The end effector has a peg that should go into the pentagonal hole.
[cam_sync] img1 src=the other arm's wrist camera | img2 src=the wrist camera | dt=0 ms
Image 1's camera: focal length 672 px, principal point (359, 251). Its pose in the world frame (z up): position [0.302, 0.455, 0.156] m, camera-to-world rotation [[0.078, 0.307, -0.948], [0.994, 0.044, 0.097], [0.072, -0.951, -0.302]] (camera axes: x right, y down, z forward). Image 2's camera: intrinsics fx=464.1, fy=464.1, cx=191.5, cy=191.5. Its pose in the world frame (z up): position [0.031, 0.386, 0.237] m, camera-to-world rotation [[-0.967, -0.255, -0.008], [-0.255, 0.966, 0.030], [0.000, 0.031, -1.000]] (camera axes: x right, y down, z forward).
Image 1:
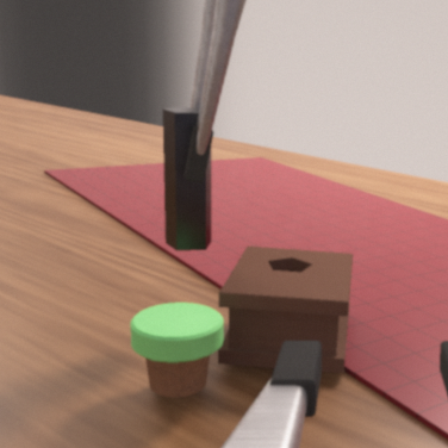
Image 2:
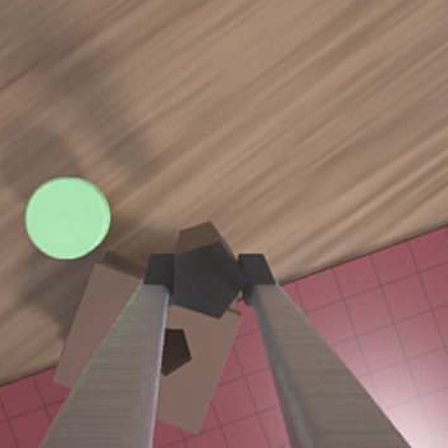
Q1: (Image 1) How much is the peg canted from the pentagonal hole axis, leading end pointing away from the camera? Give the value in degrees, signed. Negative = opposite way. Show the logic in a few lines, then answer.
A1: If it were straight, the peg would be seen about 73° from end-on
It's seen about 73° from end-on
Its tail end leans 73 - 73 = 0°
Answer: 0
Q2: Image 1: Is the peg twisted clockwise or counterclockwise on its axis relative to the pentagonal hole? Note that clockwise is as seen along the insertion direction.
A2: Counterclockwise
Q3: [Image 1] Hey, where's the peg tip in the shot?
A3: (189, 244)
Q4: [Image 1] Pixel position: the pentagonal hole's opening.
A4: (289, 264)
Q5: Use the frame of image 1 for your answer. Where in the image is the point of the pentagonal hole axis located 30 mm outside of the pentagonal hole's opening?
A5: (292, 197)
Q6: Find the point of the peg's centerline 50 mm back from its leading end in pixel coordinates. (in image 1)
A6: (188, 127)
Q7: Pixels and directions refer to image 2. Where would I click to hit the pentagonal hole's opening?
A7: (166, 350)
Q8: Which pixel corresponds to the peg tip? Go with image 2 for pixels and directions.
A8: (201, 247)
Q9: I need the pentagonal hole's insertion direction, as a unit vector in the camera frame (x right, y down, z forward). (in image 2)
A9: [0.00, -0.03, 1.00]
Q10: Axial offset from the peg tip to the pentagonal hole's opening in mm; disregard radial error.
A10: 6.5 mm
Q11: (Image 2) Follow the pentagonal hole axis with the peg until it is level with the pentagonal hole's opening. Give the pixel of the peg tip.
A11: (201, 244)
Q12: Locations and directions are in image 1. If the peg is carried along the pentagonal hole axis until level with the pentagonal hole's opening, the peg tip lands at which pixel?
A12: (189, 258)
